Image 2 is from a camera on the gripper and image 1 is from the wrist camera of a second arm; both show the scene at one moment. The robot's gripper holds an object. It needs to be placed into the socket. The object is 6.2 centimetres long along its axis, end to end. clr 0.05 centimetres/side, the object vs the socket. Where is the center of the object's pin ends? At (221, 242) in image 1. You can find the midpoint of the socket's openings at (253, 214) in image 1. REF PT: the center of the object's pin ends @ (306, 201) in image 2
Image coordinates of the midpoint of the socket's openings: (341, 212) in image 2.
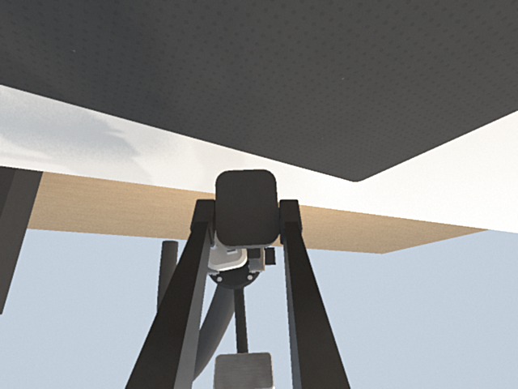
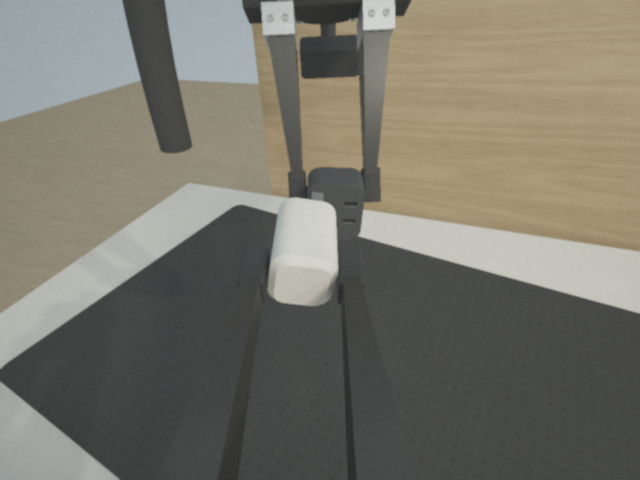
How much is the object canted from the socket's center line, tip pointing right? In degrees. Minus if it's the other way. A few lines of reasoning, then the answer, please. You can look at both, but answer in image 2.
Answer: Tip at (306, 201)
50 mm back along its center line: (302, 266)
If it were straight, that would be at (302, 266)
The difference has a component of 0.0 px right
At about 2.24 px/mm, that's 0.0 / 2.24 = 0.0 mm
Its back end leans asin(0.0 / 50) = 0° that way
Final answer: 0
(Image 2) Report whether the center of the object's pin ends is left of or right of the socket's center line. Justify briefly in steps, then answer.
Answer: Tip at (306, 201), socket at (341, 212)
Gap along the axis ≈ 9.5 mm
Pushed straight in, it lands at (307, 191)
Its miss has a component of 33.7 px left
Scale that way ≈ 1.71 px/mm
Offset = 33.7 / 1.71 = 19.7 mm
Final answer: Left
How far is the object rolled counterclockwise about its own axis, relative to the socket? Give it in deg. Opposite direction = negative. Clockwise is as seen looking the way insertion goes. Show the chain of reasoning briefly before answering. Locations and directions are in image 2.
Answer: Across its tip, its midline runs from (291, 199) to (321, 203)
Matched to the socket, that would run from (291, 201) to (321, 201)
So it's rolled about 9° clockwise
Final answer: -9
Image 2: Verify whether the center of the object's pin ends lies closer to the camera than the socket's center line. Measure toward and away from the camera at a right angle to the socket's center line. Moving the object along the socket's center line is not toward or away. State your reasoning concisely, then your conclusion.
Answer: Tip at (306, 201), socket at (341, 212)
Gap along the axis ≈ 9.5 mm
Pushed straight in, it lands at (307, 191)
Its miss has a component of 21.3 px closer to the camera
Scale that way ≈ 1.4 px/mm
Offset = 21.3 / 1.4 = 15.2 mm
Final answer: Yes
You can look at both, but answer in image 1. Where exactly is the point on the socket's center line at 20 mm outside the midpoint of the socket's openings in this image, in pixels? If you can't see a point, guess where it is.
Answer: (252, 220)
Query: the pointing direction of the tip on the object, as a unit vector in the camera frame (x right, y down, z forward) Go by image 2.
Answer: [0.01, -0.66, 0.75]
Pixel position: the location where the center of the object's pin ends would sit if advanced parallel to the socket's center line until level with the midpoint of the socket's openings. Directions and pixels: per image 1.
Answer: (219, 240)
